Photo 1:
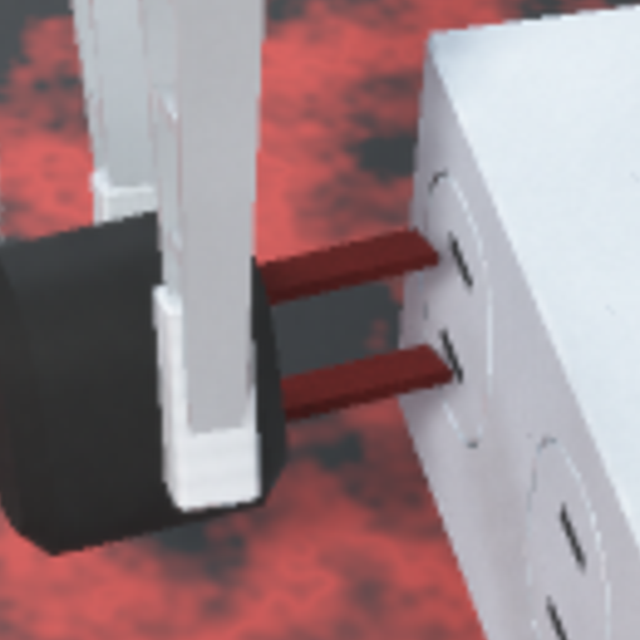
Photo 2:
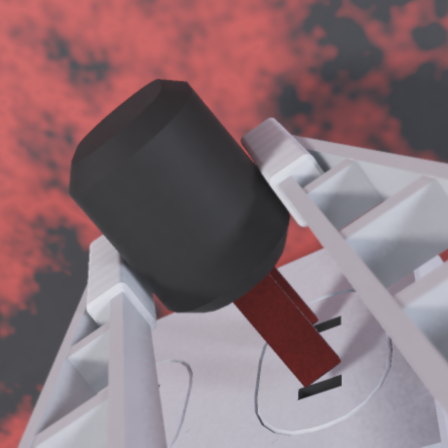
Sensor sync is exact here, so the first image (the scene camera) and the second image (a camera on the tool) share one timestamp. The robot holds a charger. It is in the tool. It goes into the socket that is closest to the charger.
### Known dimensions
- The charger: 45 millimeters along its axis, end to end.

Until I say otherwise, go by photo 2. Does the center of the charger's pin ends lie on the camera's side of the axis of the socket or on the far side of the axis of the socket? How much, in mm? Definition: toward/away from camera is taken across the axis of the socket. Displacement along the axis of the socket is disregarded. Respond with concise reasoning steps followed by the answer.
Photo 2: tip at (312, 351), socket at (320, 356)
Photo 1: tip at (436, 304), socket at (456, 309)
Let g be the gap along the axis, d the offset away from photo 2's camera, and s the offset to the right in photo 2
s ≈ -0.5 mm
In photo 2 it looks 1.2 mm out along the axis: 0.83 g + 0.56 d = 1.2
In photo 1 it looks -0.8 mm across the axis (down is positive): 0.94 d - 0.35 s = -0.8
Solving: g = 2.1 mm, d = -1.0 mm
Answer: camera's side, 1.0 mm
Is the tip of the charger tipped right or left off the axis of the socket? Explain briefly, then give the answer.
Tip at (312, 351)
30 mm back along its center line: (184, 198)
If it were straight, that would be at (195, 195)
The difference has a component of 11.4 px left
At about 7.01 px/mm, that's 11.4 / 7.01 = 1.6 mm
Its back end leans asin(1.6 / 30) = 3° that way, so its tip points right
Answer: right
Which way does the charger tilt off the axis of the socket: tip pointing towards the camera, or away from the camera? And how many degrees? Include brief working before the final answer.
If it were straight, the charger would be seen about 56° from end-on
It's seen about 61° from end-on
Its back end leans 61 - 56 = 5° away from the camera, so its tip points towards the camera
Answer: towards, 5°
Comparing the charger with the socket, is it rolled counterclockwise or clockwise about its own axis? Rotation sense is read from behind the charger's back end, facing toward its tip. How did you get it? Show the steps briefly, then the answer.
Across its tip, its midline runs from (295, 363) to (329, 338)
Matched to the socket, that would run from (294, 359) to (330, 343)
So it's rolled about 20° counterclockwise
Answer: counterclockwise
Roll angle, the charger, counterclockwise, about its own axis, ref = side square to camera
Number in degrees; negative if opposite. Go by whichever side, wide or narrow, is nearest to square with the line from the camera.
-8
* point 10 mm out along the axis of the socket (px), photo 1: (357, 323)
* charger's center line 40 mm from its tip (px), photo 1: (43, 397)
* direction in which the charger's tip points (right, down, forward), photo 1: [0.96, -0.21, 0.16]
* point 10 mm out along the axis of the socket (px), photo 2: (283, 306)
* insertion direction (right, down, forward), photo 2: [0.59, 0.79, 0.16]
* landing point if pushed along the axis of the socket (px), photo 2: (320, 361)
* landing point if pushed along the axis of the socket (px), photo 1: (457, 301)
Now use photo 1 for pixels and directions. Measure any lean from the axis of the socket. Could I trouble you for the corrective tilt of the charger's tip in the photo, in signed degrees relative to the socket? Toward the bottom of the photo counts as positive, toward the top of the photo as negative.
+5°
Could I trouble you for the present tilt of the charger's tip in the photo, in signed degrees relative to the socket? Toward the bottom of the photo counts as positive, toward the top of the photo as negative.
-5°
